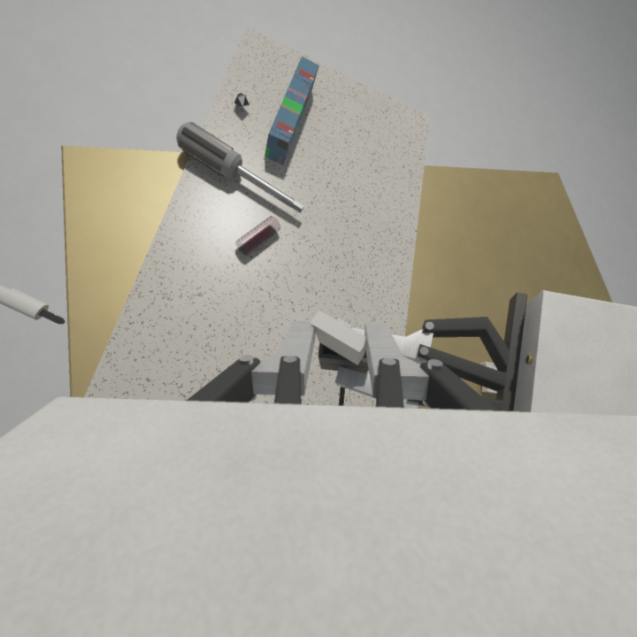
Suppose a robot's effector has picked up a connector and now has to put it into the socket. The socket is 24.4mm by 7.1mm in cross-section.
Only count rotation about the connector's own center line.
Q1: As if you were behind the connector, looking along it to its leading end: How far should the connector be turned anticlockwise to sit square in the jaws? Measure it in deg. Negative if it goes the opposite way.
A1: 31
